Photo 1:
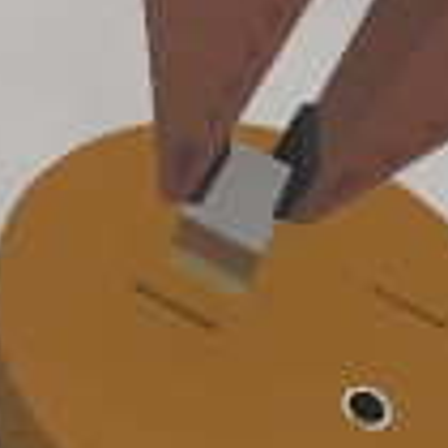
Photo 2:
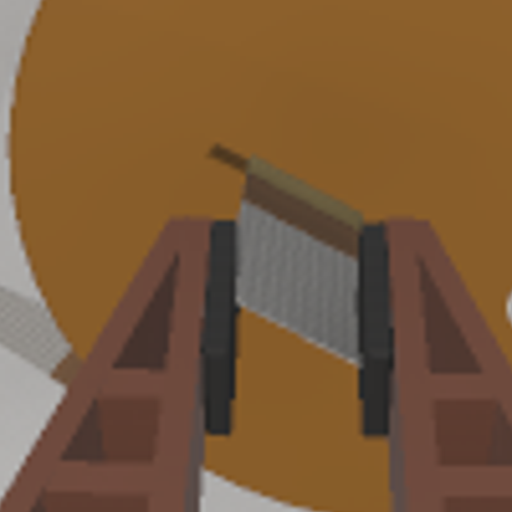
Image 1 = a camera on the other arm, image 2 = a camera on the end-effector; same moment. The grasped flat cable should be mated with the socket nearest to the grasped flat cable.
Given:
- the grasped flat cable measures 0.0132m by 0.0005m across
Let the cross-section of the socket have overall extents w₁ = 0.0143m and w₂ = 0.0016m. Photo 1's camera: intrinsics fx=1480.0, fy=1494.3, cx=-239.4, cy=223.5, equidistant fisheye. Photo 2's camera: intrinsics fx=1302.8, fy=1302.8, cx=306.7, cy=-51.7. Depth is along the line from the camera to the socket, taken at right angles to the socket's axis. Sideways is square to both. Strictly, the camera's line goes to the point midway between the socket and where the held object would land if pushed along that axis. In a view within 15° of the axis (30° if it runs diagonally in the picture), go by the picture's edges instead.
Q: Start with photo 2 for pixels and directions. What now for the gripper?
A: Turn the grasped flat cable 2 degrees counterclockwise, as seen from its back end. Move the grasped flat cable 4 mm left and 2 mm farther from the camera. Then push it straight in.
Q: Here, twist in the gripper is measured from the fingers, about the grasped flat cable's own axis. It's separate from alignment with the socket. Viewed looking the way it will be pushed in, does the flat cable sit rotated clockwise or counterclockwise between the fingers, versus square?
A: clockwise
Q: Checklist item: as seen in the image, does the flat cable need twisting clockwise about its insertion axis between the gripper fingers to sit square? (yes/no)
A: No
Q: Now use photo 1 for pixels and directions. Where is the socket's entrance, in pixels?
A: (174, 304)
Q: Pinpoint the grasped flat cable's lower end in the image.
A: (205, 280)
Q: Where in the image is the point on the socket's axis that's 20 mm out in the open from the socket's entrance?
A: (210, 210)
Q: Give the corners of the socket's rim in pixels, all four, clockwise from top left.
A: (135, 280), (218, 323), (214, 330), (131, 286)
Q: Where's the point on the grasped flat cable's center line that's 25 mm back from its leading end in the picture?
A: (248, 156)
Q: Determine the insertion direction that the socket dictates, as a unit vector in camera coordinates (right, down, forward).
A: [-0.06, 0.69, 0.72]
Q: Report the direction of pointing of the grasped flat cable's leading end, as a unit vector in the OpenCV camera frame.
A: [-0.04, 0.70, 0.71]
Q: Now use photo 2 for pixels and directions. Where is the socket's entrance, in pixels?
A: (272, 180)
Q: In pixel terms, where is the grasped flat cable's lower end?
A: (307, 186)
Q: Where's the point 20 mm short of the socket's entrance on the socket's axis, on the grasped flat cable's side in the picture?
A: (264, 281)
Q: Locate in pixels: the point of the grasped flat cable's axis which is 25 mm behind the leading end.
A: (295, 321)
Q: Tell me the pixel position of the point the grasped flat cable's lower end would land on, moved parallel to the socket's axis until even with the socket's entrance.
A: (307, 167)
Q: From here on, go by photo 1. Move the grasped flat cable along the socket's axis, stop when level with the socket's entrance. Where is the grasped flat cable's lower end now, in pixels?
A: (197, 300)
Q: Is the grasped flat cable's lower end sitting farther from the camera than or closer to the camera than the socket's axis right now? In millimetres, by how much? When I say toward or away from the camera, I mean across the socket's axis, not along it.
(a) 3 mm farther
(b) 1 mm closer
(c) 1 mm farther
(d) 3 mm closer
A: a
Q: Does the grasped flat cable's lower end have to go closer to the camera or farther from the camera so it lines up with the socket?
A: closer
